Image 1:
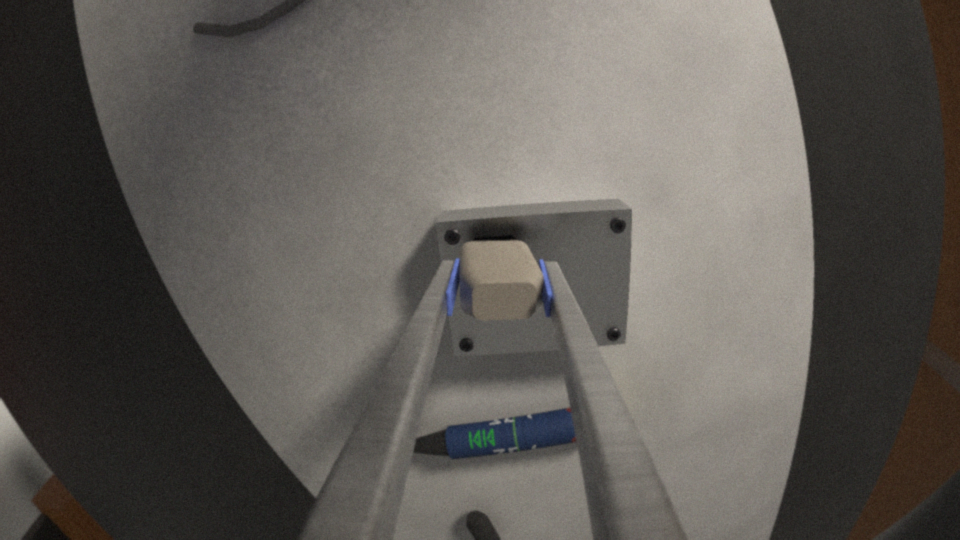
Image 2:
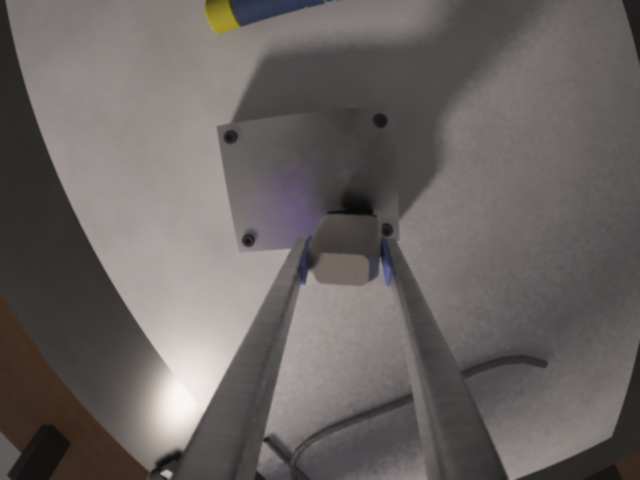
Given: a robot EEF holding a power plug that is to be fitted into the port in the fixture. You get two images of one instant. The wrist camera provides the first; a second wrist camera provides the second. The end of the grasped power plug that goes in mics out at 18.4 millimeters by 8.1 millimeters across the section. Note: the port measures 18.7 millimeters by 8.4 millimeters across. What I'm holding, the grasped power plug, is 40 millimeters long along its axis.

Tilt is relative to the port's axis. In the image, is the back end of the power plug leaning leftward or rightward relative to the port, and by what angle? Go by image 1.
Rightward, 6°
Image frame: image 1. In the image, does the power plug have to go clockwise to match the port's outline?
No.
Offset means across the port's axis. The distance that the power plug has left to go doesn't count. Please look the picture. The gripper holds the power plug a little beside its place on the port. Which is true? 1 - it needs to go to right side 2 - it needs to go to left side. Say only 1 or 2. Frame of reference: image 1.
1
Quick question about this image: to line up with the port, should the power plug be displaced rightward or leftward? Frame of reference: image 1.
It should be displaced rightward.
